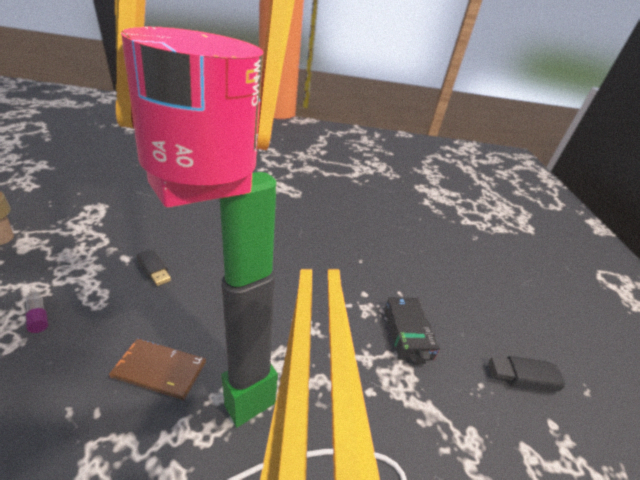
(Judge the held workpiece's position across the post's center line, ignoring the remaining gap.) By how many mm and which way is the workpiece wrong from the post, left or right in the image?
16.7 mm left
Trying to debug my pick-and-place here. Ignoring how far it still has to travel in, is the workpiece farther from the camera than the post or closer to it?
Closer
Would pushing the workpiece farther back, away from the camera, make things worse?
No
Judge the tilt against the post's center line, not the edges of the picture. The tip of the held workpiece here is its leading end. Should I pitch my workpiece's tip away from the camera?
Yes.
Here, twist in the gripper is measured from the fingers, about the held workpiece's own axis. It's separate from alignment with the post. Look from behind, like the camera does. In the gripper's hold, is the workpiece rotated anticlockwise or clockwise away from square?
It's rotated anticlockwise by 26 degrees.
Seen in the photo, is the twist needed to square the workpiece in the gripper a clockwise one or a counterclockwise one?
It's a clockwise twist.
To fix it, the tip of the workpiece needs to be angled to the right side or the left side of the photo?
It needs to be angled to the right side.
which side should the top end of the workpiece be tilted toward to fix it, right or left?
left
